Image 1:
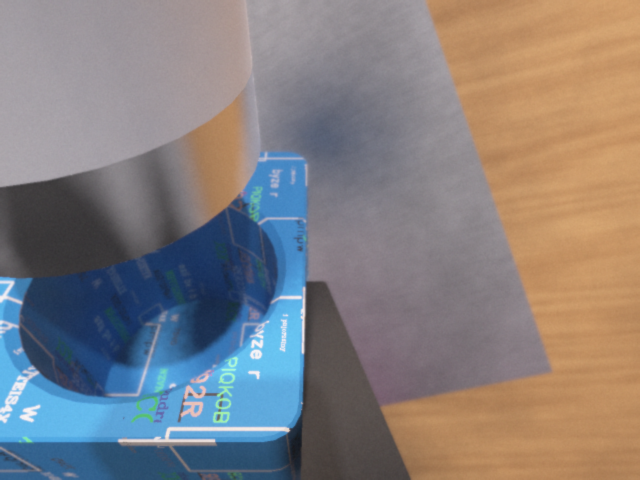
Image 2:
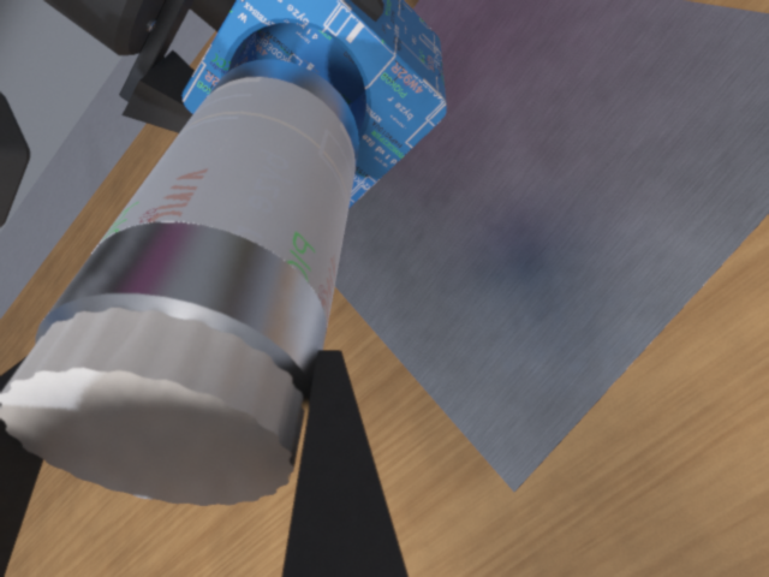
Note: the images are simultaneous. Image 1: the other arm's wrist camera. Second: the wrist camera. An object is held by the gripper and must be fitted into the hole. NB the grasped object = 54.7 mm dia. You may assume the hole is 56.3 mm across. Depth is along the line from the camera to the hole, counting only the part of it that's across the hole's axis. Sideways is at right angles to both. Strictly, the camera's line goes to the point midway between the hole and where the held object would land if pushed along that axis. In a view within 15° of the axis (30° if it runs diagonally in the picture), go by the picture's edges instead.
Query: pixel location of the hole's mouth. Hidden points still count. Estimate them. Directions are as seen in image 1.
(153, 271)

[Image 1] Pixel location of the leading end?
(105, 163)

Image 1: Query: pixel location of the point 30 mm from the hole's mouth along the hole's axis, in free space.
(103, 159)

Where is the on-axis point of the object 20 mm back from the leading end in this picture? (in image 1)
(52, 44)

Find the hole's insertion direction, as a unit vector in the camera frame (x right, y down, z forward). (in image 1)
[0.00, 0.70, 0.72]

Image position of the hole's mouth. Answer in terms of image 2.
(296, 101)

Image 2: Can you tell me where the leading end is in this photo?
(283, 136)

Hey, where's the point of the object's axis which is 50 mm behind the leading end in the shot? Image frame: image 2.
(248, 221)

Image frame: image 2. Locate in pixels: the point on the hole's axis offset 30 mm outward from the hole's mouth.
(281, 137)

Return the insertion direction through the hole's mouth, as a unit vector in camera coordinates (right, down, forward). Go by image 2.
[0.06, -0.71, 0.70]

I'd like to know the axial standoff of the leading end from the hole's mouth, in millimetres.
28.8 mm

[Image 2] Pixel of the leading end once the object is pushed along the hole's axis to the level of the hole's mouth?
(297, 101)

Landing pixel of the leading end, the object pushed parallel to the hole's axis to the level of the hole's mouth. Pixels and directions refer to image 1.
(153, 269)

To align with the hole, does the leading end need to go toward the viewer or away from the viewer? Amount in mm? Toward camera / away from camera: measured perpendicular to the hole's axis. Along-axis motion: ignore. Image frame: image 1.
toward, 0.6 mm

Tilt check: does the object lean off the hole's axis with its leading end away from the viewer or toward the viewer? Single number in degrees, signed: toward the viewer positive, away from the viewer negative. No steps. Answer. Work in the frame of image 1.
0
